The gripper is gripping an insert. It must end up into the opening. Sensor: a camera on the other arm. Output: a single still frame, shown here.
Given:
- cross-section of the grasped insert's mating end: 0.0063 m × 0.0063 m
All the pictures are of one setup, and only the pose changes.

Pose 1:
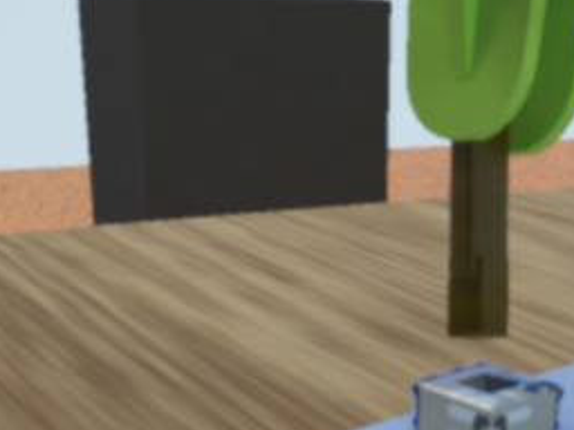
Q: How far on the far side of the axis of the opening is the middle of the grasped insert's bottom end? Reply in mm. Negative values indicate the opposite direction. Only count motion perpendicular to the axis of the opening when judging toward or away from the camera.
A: 3.1
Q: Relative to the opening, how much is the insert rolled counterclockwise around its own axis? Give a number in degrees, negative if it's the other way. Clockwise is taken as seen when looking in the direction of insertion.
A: 3
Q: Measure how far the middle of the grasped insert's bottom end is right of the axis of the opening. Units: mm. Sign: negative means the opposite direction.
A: -1.8
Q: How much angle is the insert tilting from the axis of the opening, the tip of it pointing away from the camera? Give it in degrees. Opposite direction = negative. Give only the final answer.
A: -21
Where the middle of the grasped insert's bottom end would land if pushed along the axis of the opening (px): (475, 375)

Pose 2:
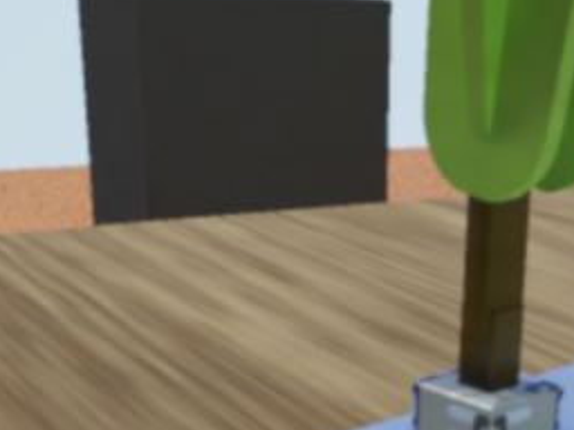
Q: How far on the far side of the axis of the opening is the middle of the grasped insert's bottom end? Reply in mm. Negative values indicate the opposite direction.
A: 0.0
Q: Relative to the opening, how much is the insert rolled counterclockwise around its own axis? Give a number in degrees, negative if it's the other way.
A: 0
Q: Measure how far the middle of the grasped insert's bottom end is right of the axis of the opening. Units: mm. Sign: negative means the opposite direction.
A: 0.0
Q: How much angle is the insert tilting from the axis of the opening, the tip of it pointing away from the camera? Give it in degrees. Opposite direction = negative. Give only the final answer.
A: 0
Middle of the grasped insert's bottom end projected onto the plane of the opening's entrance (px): (488, 382)

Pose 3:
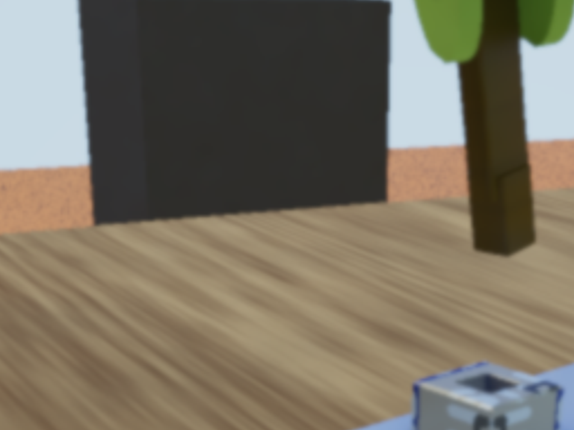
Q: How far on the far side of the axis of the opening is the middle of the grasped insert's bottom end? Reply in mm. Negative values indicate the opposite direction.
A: 3.1
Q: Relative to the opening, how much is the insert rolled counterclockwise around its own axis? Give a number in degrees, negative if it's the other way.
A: 2
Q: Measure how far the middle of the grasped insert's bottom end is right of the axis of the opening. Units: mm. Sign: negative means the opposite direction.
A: 1.1
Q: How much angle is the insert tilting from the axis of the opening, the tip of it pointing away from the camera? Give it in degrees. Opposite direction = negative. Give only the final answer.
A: 8
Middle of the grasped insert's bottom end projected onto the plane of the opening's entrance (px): (496, 376)

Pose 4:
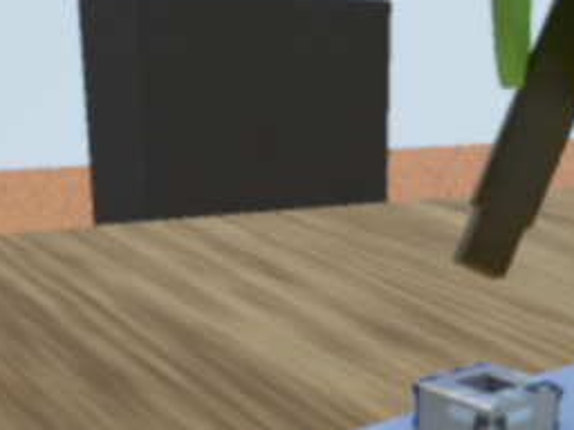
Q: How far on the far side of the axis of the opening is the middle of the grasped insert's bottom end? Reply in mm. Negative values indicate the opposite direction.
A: -2.1
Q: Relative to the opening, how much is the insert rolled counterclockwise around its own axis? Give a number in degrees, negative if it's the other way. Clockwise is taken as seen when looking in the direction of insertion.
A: -35
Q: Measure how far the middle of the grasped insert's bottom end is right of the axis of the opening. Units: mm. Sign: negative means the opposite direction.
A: -2.3
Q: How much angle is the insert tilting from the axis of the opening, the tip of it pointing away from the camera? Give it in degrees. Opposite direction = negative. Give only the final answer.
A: -22
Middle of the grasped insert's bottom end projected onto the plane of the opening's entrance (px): (471, 386)

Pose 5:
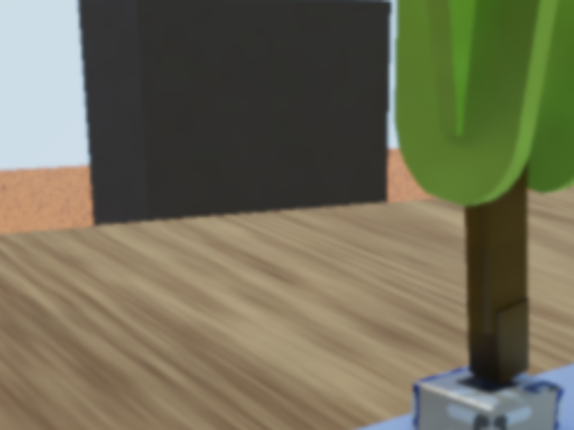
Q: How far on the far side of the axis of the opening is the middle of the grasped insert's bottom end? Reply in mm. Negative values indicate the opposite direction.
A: 3.1
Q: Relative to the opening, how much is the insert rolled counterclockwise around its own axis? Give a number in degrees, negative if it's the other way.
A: 0
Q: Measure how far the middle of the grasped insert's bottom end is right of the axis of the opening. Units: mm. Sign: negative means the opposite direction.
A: 1.4
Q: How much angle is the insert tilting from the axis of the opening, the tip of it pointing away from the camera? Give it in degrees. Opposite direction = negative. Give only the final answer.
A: 8
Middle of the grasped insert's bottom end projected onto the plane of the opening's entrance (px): (498, 376)

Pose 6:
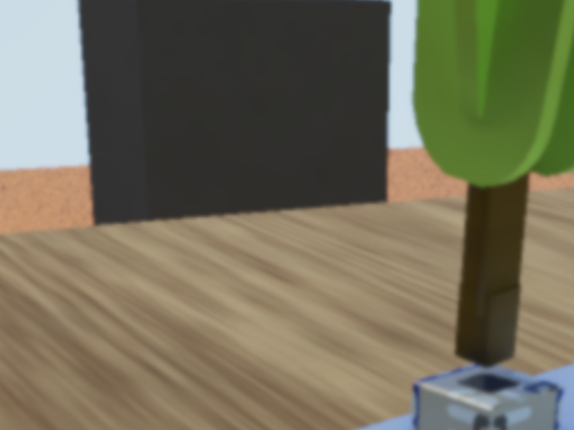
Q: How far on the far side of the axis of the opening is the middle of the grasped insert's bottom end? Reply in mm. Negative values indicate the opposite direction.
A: 3.4
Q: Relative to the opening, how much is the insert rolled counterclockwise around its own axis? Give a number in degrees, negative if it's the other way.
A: 2
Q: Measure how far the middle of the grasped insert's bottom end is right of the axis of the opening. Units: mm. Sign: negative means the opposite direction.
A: -0.8
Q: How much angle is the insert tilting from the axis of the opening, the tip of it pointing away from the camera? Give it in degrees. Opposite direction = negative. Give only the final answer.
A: 7
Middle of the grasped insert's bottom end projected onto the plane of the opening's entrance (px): (483, 374)

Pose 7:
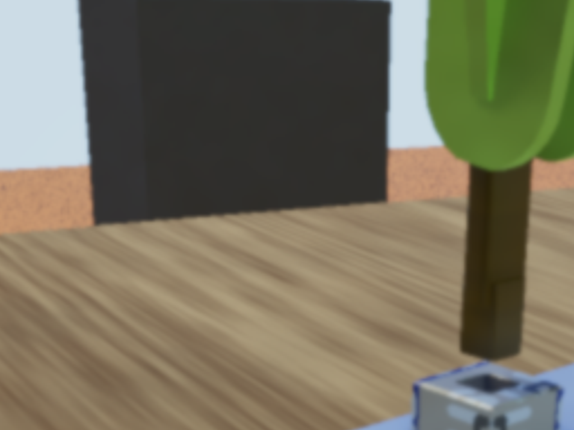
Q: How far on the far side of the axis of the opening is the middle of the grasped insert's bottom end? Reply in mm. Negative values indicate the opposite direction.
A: 0.0
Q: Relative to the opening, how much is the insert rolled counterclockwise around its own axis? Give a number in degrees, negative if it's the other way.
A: 0
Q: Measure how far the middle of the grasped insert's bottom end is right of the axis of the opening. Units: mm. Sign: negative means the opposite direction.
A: 0.0
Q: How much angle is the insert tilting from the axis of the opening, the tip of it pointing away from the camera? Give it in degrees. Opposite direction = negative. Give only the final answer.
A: 0
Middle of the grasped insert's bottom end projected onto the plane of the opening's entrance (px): (488, 382)

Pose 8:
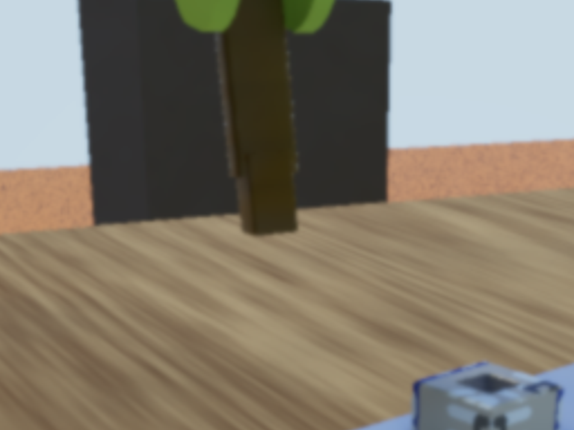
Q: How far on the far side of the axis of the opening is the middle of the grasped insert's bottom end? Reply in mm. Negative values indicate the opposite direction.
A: 6.3
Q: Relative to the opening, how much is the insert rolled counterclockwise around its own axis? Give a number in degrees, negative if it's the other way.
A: -20
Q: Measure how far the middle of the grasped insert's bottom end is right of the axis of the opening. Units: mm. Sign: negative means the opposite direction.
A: -30.3
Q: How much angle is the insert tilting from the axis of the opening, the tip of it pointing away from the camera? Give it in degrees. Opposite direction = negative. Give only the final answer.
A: -5
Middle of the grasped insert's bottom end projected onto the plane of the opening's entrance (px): (271, 363)
